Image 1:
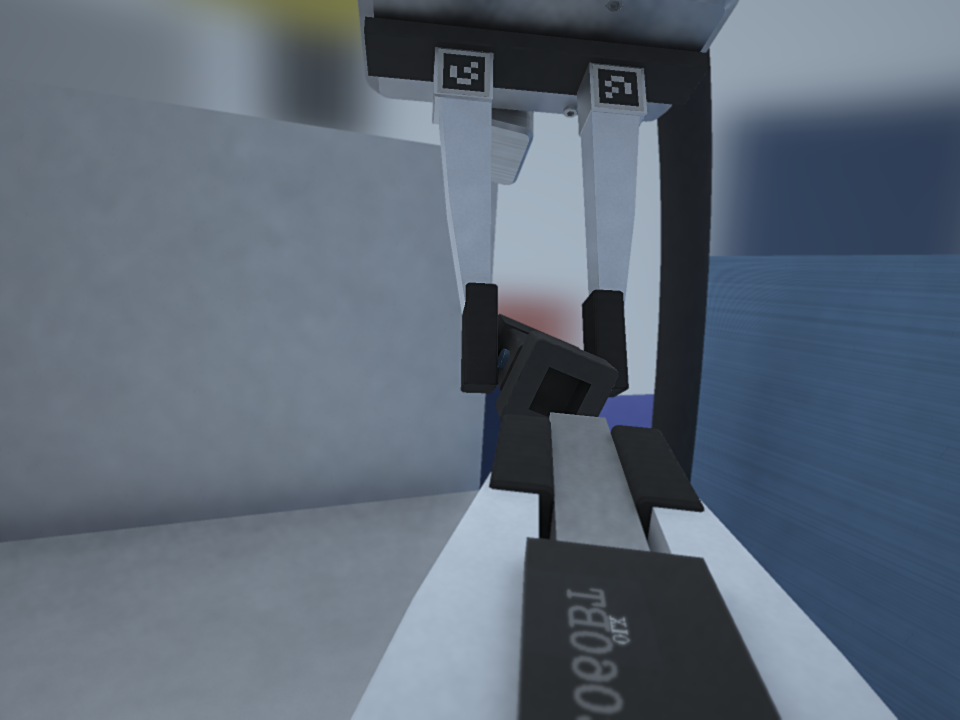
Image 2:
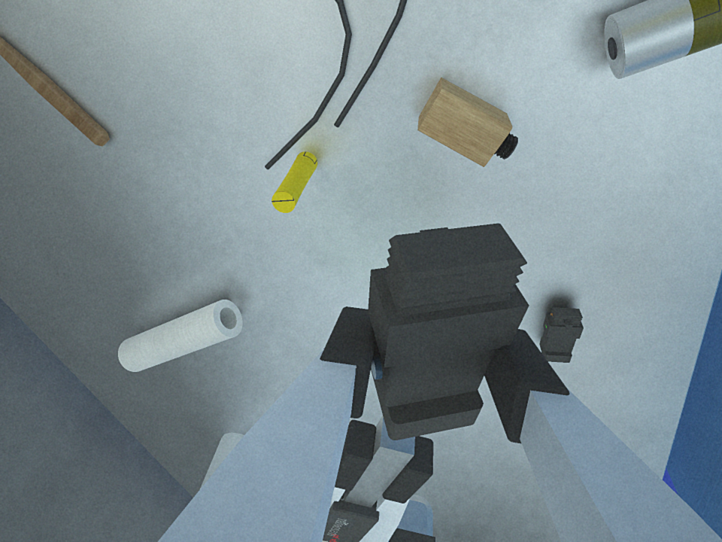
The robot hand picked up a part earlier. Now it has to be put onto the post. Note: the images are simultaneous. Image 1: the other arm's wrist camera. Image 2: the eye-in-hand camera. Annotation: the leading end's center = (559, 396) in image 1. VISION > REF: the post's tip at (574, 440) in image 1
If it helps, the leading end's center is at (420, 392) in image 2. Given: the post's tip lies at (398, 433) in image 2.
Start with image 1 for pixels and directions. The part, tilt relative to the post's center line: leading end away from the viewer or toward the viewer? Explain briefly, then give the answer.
Leading end at (559, 396)
30 mm back along its center line: (535, 360)
If it were straight, that would be at (556, 365)
The difference has a component of 7.6 px toward the viewer
At about 3.43 px/mm, that's 7.6 / 3.43 = 2.2 mm
Its tail end leans asin(2.2 / 30) = 4° that way, so its leading end points away from the viewer
Final answer: Away
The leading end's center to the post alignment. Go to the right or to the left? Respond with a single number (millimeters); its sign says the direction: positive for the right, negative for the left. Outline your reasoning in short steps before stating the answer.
Leading end at (559, 396), post at (574, 440)
Gap along the axis ≈ 25.3 mm
Pushed straight on, it lands at (564, 436)
Its miss has a component of 9.6 px to the left
Scale that way ≈ 5.33 px/mm
Offset = 9.6 / 5.33 = 1.8 mm
Final answer: 1.8
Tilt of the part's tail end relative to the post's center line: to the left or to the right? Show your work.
Leading end at (559, 396)
30 mm back along its center line: (535, 360)
If it were straight, that would be at (556, 365)
The difference has a component of 20.2 px to the left
At about 3.55 px/mm, that's 20.2 / 3.55 = 5.7 mm
Its tail end leans asin(5.7 / 30) = 11° that way, so its leading end points to the right
Final answer: Left
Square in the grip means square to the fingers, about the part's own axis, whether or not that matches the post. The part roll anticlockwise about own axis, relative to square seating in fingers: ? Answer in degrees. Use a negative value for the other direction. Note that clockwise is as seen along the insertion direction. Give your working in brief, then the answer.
Across its leading end, its midline runs from (539, 437) to (581, 354)
Square in the fingers, that would run from (555, 440) to (565, 351)
So it's rolled about 20° anticlockwise
Final answer: 20
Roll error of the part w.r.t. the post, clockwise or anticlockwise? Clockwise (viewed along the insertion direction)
Anticlockwise
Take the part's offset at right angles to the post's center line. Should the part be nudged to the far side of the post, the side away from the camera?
Yes
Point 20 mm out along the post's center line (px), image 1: (569, 407)
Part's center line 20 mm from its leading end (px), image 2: (431, 346)
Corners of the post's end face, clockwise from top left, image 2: (383, 413), (415, 421), (414, 455), (379, 446)
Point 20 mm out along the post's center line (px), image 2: (420, 401)
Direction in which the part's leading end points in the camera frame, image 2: [-0.03, 0.71, 0.71]
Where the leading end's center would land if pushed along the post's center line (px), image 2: (391, 434)
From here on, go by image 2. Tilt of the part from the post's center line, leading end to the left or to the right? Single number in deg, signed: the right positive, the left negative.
12
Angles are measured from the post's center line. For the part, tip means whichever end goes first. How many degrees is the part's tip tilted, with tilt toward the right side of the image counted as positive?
12°
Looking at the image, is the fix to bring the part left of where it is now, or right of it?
The fix is to bring it right.
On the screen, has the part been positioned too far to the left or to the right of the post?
It has been positioned too far to the left.
